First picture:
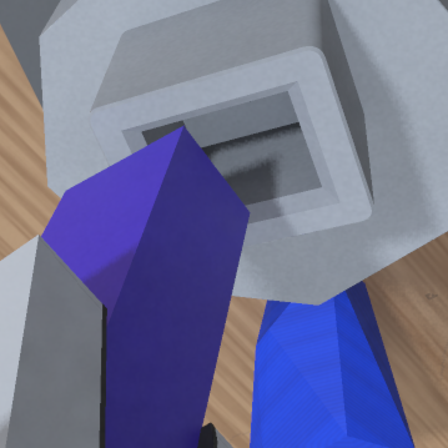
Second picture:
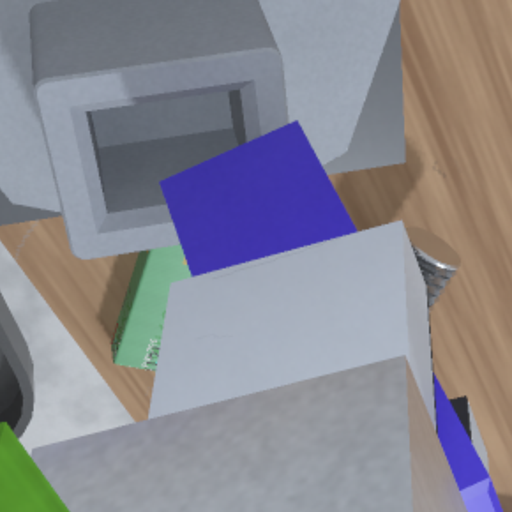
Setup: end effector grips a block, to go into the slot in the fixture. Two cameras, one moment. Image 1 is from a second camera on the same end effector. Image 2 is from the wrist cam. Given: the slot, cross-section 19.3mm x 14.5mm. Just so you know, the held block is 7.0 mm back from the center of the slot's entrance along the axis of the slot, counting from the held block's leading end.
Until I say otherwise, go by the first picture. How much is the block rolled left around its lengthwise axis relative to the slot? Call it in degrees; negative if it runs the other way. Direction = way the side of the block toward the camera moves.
+15
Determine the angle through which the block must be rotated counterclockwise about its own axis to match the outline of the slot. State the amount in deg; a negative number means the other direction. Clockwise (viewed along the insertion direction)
-15
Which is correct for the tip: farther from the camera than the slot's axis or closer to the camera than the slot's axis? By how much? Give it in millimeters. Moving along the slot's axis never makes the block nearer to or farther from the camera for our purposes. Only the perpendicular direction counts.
farther, 2 mm
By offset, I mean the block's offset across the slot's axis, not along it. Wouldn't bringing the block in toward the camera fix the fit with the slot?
Yes
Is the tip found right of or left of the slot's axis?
left
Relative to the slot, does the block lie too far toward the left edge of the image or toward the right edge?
It lies too far toward the left edge.
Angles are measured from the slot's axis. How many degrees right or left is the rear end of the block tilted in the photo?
4° left.
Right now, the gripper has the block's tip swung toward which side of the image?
Right
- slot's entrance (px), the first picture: (230, 166)
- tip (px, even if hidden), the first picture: (156, 198)
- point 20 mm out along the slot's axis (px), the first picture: (217, 265)
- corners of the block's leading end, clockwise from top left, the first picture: (75, 189), (183, 130), (242, 207), (132, 259)
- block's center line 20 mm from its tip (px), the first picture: (116, 303)
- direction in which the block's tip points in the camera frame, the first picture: [0.26, -0.51, 0.82]
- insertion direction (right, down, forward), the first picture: [0.18, -0.52, 0.83]
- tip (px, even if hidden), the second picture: (247, 191)
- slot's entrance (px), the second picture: (173, 159)
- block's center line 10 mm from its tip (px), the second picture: (265, 233)
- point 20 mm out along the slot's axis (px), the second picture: (192, 239)
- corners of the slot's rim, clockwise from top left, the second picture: (86, 117), (242, 95), (254, 197), (108, 220)
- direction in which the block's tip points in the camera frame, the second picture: [-0.30, -0.63, 0.72]
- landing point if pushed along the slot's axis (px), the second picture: (239, 165)
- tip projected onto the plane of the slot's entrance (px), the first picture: (164, 167)
